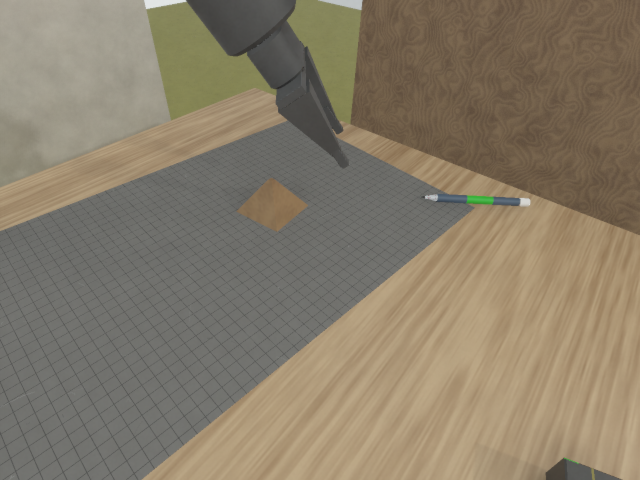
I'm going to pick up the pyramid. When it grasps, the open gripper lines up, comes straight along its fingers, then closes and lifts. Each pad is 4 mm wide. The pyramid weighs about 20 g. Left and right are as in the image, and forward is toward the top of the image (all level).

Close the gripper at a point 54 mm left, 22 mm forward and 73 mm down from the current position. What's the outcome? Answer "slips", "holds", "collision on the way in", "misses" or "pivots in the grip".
collision on the way in

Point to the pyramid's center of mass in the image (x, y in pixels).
(272, 200)
